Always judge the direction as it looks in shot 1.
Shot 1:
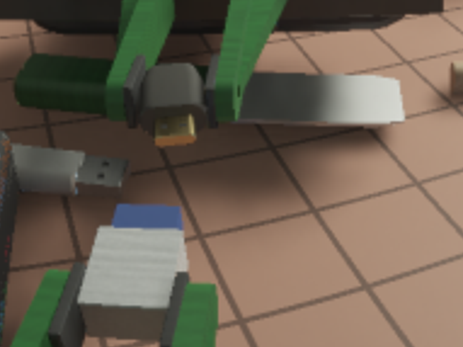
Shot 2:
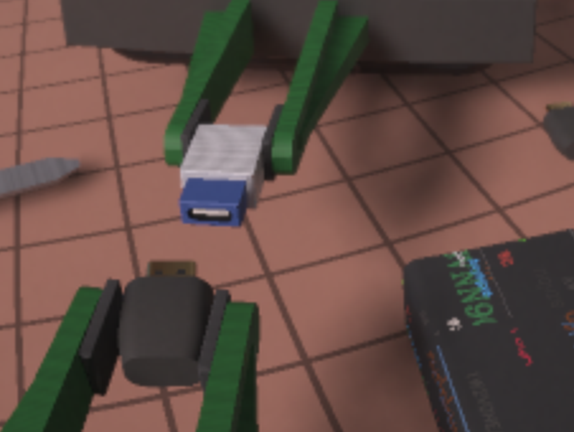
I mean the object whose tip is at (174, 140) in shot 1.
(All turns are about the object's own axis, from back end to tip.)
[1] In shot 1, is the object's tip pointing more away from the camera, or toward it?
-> Toward
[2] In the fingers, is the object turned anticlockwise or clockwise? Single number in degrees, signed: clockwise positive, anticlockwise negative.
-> 0
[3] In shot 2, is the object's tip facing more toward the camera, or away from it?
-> Away
